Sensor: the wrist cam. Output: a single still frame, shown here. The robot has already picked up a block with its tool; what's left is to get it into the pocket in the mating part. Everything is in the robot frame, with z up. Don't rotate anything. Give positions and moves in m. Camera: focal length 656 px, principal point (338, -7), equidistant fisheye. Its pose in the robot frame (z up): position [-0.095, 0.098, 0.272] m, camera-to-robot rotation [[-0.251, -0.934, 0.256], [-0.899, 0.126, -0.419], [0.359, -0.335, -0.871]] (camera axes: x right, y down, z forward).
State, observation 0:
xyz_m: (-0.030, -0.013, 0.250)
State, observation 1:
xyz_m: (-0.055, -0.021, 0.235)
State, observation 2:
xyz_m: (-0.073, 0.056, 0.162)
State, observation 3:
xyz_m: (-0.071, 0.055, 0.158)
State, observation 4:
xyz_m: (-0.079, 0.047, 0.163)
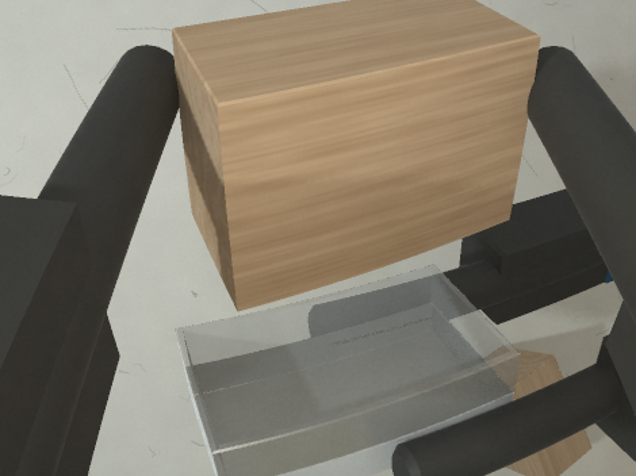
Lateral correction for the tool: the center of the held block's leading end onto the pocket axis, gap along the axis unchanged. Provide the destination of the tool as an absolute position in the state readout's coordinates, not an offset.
(-0.080, 0.051, 0.164)

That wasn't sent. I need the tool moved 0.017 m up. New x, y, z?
(-0.079, 0.047, 0.180)
